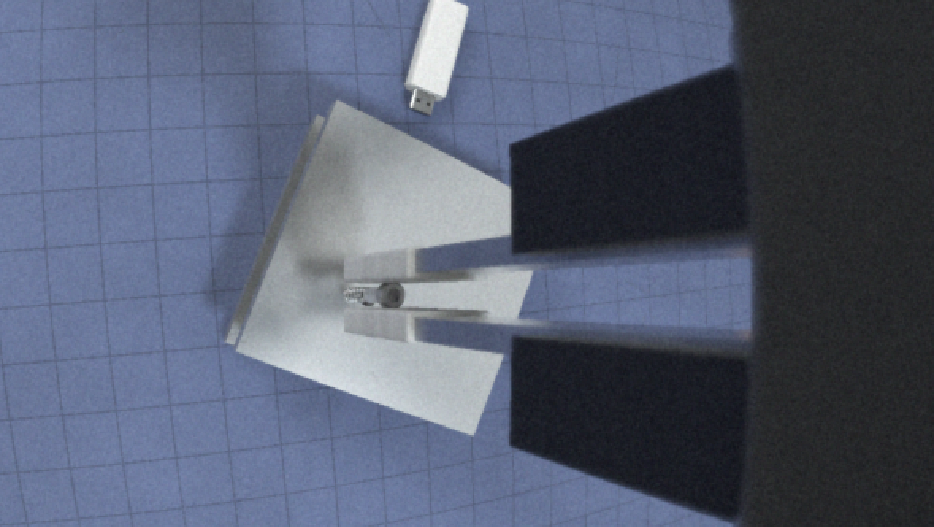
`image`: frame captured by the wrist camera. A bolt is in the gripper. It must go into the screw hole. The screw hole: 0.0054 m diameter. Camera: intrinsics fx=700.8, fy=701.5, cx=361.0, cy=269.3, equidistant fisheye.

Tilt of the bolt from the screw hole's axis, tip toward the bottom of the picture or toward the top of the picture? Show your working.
Tip at (349, 295)
30 mm back along its center line: (388, 295)
If it were straight, that would be at (388, 301)
The difference has a component of 6.1 px toward the top of the picture
At about 4.31 px/mm, that's 6.1 / 4.31 = 1.4 mm
Its tail end leans asin(1.4 / 30) = 3° that way, so its tip points toward the bottom of the picture
So: down

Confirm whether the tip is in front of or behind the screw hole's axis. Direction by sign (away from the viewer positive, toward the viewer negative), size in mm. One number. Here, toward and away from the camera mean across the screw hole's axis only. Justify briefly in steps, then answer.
Tip at (349, 295), screw hole at (368, 296)
Gap along the axis ≈ 0.2 mm
Pushed straight in, it lands at (349, 295)
Its miss has a component of 19.4 px toward the viewer
Scale that way ≈ 3.45 px/mm
Offset = 19.4 / 3.45 = 5.6 mm
So: -5.6

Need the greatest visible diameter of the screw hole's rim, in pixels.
19 px

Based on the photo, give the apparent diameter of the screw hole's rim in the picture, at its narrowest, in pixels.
18 px

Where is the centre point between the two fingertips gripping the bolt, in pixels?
(378, 295)

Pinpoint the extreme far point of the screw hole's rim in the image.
(377, 298)
